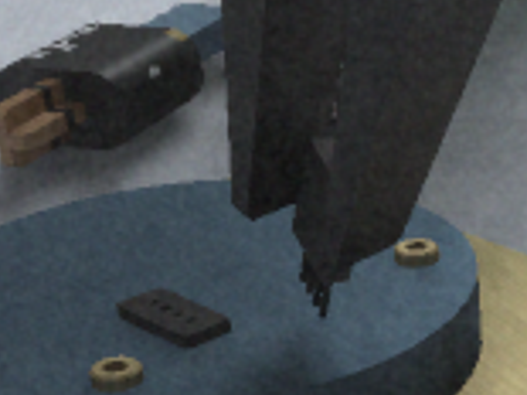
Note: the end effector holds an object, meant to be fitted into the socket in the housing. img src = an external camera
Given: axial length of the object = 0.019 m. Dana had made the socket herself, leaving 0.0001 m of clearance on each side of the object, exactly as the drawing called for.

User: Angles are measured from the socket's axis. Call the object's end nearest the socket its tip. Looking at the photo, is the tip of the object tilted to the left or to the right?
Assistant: To the left.
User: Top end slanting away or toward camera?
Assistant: toward
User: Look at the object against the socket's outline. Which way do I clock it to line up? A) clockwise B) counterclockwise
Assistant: B
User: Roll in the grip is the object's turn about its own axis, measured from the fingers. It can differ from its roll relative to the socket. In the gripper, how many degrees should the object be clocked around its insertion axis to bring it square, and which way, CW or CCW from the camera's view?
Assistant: 31° CCW
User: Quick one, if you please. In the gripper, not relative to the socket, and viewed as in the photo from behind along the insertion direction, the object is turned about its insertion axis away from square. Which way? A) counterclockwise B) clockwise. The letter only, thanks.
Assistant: B
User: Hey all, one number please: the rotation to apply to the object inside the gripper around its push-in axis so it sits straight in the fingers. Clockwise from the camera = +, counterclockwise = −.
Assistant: -31°
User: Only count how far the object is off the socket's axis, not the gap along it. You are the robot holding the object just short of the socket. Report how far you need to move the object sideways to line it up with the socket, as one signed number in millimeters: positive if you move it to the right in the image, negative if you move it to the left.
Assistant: -17 mm
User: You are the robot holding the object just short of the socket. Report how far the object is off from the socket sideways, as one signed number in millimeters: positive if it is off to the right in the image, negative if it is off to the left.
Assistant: +17 mm
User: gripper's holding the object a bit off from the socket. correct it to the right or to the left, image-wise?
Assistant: to the left
